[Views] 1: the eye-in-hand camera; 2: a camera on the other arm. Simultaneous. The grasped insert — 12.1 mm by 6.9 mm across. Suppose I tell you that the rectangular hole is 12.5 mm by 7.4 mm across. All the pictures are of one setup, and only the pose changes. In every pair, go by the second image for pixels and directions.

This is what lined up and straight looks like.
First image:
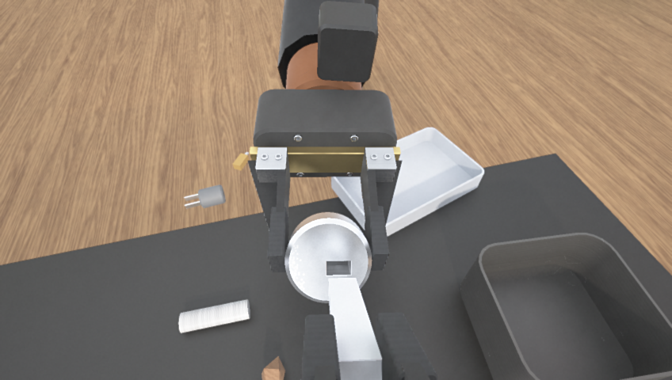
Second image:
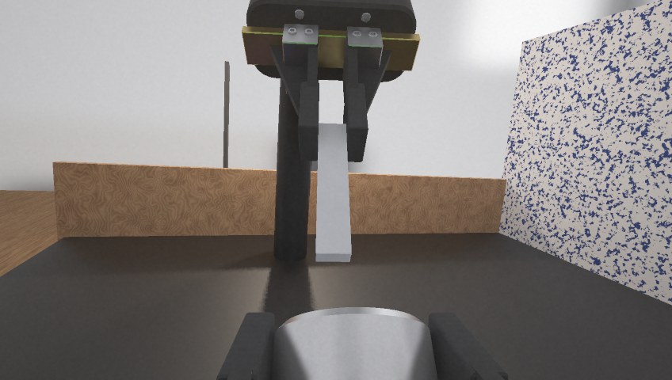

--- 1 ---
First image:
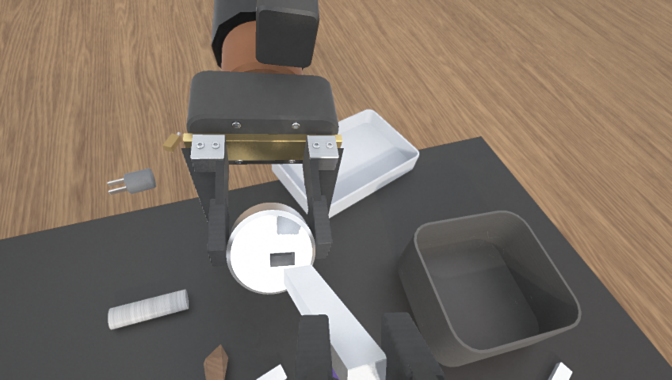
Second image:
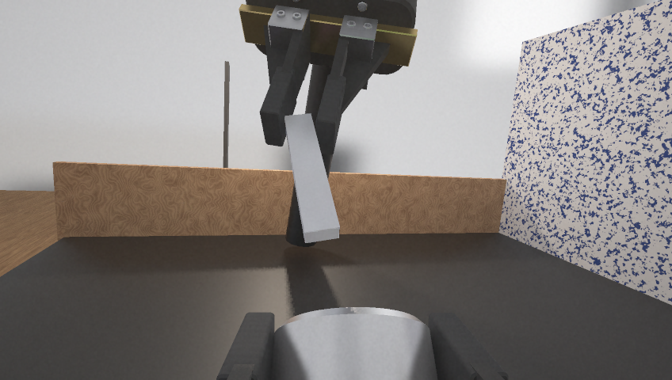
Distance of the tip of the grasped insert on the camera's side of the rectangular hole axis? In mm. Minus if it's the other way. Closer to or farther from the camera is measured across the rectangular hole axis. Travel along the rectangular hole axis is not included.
+4

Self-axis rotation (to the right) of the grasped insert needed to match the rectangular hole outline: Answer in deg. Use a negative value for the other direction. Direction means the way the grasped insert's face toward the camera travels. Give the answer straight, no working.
0.0
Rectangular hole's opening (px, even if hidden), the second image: [333, 330]
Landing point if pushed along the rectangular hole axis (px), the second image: [321, 326]

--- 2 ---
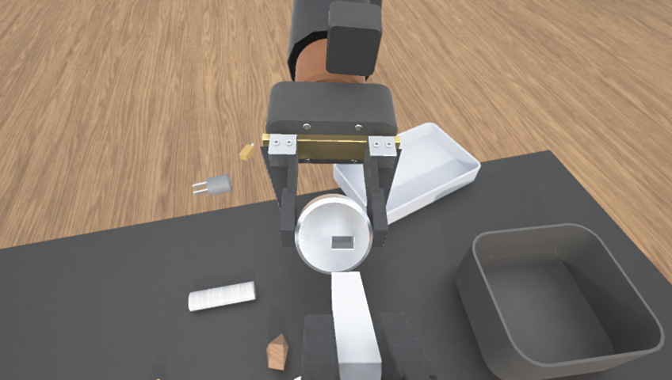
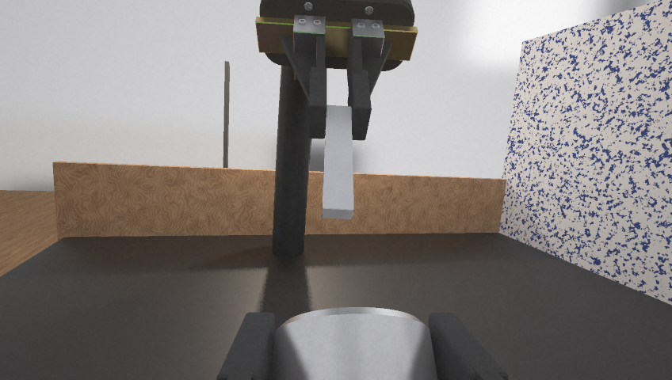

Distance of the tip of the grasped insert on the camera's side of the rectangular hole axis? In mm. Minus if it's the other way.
-5

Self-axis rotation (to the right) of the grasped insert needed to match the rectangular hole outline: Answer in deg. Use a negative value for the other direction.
-1.0
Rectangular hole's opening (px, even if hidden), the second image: [333, 330]
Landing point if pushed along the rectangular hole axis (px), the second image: [339, 334]

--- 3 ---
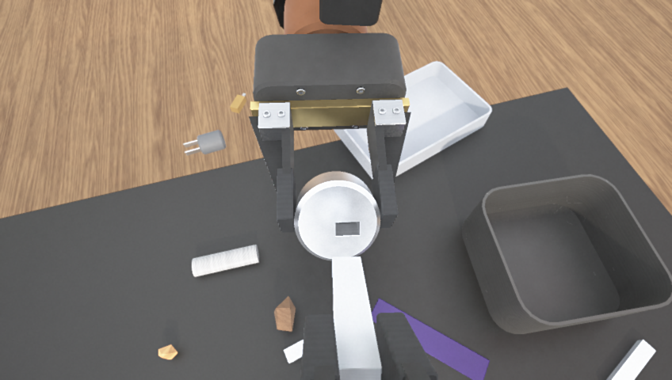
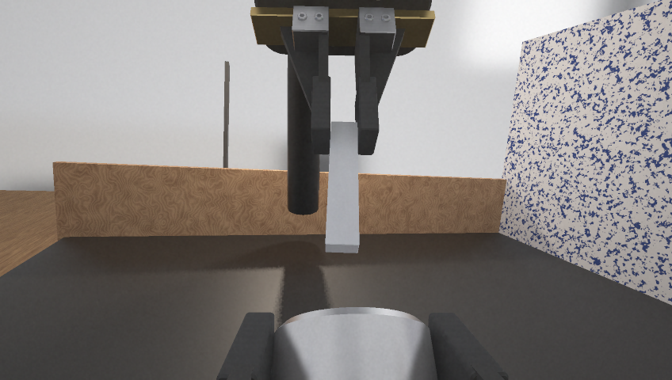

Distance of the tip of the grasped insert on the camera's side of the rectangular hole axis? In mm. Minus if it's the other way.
-4

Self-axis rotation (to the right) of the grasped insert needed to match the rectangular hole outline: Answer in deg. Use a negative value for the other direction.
+1.9
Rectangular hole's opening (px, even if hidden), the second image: [333, 330]
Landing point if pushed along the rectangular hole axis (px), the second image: [344, 333]

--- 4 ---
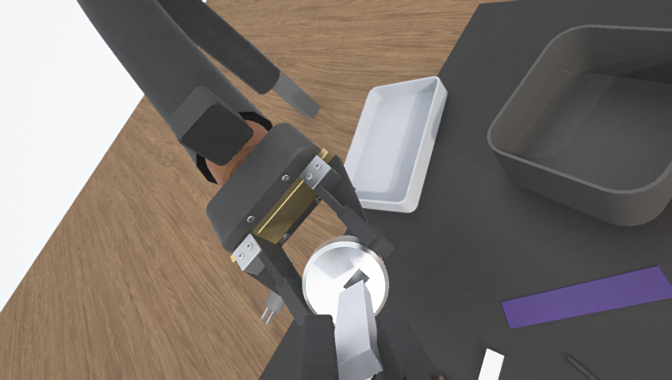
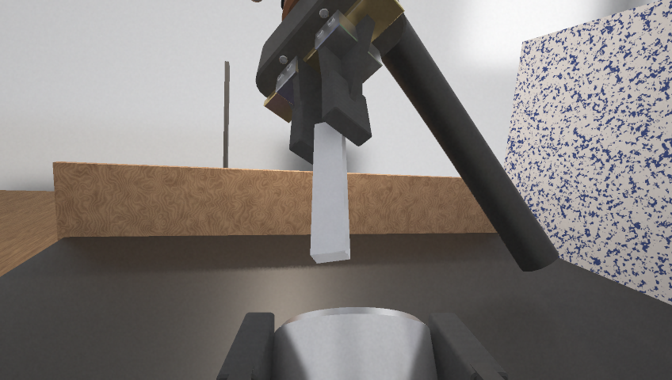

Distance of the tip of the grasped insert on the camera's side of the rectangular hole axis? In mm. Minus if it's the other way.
+2

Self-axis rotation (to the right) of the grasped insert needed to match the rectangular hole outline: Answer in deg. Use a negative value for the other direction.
+18.8
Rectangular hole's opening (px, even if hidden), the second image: [333, 330]
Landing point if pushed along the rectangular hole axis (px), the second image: [330, 328]

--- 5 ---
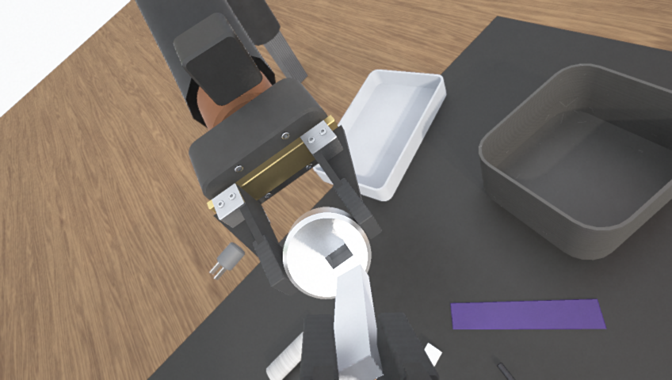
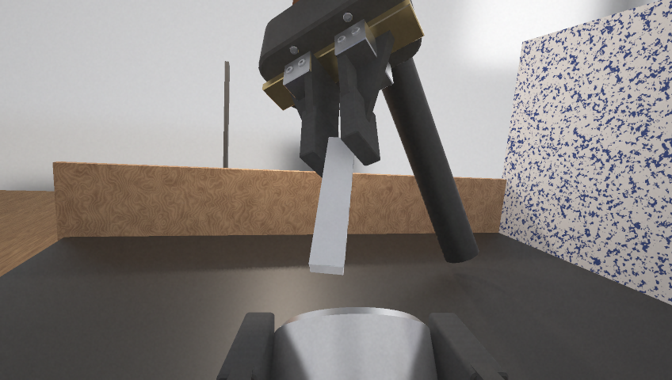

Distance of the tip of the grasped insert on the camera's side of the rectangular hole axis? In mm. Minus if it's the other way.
-5

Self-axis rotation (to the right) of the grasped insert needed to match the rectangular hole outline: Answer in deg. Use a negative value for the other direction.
+3.7
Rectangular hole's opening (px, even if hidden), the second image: [333, 330]
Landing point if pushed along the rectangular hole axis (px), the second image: [326, 334]
